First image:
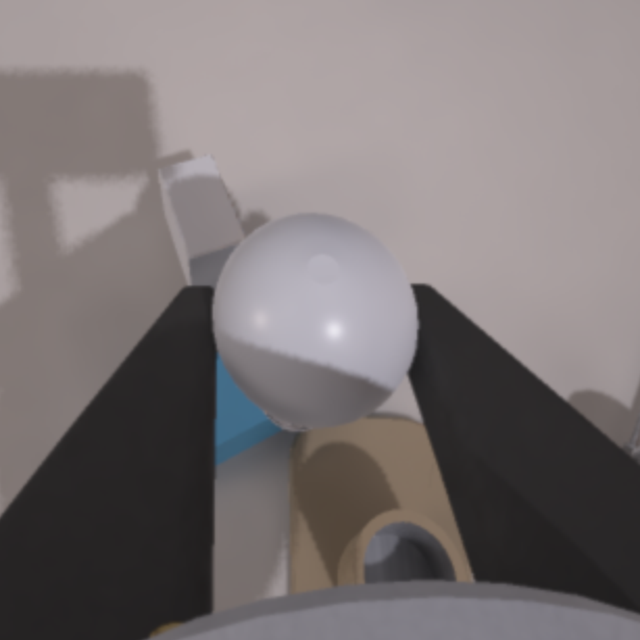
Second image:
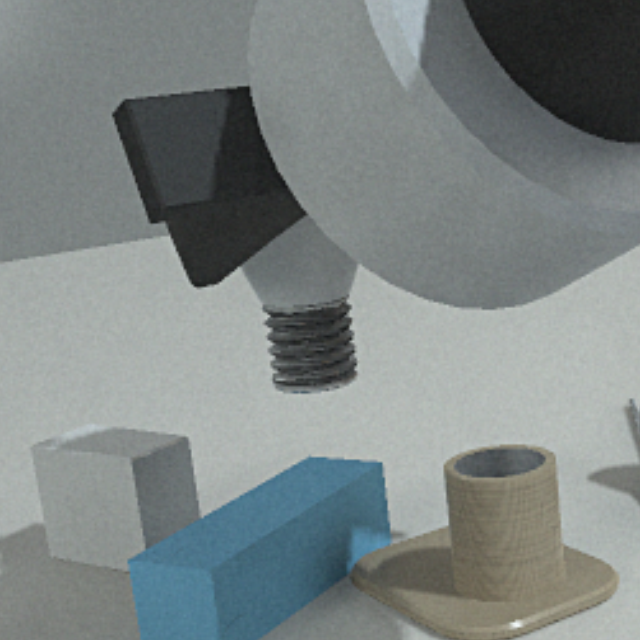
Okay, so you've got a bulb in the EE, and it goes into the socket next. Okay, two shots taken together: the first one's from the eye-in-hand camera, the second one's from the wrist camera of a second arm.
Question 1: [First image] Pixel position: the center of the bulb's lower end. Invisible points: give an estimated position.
(296, 387)
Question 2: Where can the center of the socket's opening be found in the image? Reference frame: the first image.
(409, 576)
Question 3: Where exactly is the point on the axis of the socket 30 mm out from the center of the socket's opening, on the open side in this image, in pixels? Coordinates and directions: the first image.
(450, 558)
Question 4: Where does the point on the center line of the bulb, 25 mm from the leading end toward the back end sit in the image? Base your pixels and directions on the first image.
(306, 341)
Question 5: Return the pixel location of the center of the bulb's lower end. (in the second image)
(316, 382)
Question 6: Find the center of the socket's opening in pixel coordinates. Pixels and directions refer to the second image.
(499, 462)
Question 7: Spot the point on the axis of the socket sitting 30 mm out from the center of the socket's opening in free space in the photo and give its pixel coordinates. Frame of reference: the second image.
(486, 309)
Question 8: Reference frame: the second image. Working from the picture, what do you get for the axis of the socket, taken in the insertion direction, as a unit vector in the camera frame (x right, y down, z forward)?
[0.07, 0.96, 0.27]
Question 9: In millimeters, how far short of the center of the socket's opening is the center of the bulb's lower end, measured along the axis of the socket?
16 mm
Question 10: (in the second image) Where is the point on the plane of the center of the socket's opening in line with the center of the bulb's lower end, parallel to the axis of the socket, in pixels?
(326, 460)
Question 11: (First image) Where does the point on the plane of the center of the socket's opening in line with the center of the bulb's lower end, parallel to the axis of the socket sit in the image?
(290, 411)
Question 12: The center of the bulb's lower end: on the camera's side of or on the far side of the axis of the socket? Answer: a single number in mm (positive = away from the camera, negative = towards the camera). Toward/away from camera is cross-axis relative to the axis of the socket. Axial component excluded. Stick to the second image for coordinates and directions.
13
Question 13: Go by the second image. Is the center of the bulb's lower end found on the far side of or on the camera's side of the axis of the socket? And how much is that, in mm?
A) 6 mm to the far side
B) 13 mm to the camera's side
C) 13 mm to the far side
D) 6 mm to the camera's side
C
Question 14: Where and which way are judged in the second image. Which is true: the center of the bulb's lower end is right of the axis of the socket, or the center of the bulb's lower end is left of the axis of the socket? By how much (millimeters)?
33 mm left
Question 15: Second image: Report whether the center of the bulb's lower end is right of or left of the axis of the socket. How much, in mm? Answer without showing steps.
33 mm left
